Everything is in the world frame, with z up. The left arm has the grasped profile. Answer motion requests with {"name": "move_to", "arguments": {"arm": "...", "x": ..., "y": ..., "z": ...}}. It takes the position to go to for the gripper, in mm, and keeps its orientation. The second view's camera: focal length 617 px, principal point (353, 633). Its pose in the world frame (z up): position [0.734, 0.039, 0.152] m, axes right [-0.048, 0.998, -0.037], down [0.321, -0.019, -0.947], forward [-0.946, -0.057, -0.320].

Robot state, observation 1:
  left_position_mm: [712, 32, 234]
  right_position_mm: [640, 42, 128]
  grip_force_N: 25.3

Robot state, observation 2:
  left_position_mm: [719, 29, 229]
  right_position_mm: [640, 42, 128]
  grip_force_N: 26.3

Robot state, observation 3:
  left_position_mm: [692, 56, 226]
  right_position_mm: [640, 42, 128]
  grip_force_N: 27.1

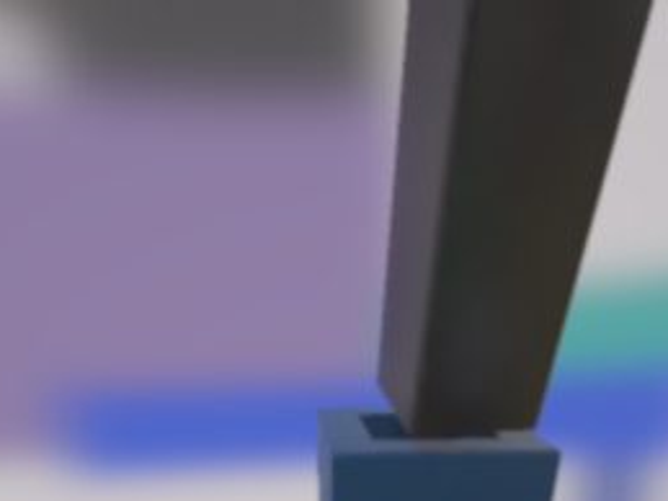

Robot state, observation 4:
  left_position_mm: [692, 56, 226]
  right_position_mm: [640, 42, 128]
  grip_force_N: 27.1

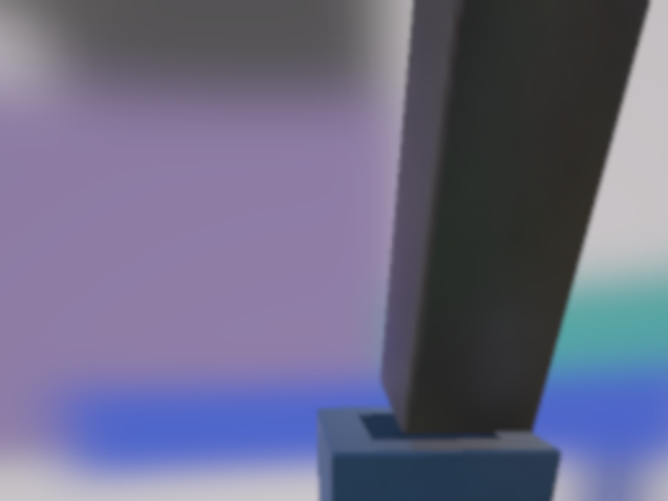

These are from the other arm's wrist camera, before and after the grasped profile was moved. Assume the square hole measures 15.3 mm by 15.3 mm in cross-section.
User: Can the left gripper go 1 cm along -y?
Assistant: {"name": "move_to", "arguments": {"arm": "left", "x": 692, "y": 46, "z": 226}}
